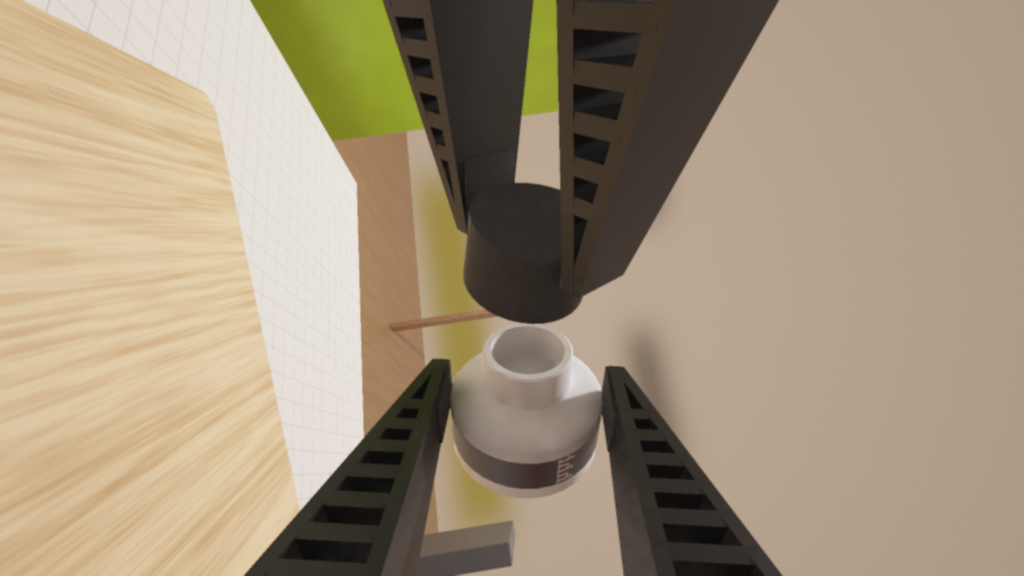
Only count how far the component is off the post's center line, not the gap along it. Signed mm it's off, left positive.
1 mm
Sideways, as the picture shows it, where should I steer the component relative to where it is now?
Further right
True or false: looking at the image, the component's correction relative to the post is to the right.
True
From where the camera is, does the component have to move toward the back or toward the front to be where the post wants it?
back
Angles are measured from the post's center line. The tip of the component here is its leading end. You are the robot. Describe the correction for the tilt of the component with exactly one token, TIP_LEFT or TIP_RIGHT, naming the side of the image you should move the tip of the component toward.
TIP_RIGHT
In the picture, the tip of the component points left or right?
left
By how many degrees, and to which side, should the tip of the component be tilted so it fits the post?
9° to the right
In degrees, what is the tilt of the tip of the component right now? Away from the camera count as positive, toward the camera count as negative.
+10°
